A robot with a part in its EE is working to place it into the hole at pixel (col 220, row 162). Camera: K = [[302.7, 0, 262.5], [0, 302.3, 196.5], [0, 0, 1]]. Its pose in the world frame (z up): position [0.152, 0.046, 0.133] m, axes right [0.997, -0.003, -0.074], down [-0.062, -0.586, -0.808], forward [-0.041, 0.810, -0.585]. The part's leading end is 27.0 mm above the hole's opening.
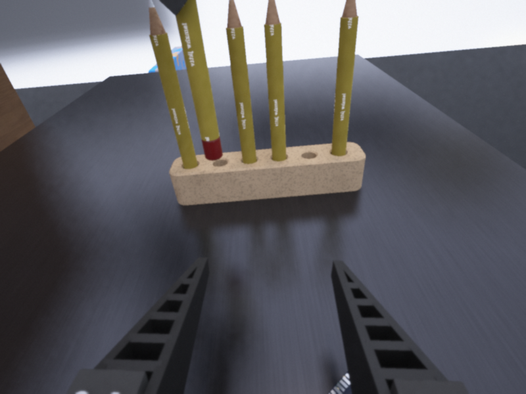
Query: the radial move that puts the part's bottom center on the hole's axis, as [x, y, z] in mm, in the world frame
[-5.3, 42.3, 0.0]
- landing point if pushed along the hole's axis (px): (220, 191)
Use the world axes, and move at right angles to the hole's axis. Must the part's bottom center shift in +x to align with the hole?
no
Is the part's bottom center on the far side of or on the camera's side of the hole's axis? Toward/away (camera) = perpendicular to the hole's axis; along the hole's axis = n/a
camera's side
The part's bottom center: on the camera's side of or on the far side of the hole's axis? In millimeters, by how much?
camera's side, 42.5 mm
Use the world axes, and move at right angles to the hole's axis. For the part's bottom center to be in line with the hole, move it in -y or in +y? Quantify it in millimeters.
+y, 42.3 mm
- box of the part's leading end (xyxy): [206, 153, 221, 160]
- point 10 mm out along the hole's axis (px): (218, 150)
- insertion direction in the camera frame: [0.07, 0.81, 0.58]
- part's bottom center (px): (214, 157)
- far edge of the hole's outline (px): (219, 158)
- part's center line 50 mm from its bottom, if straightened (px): (198, 76)
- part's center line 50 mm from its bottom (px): (198, 76)
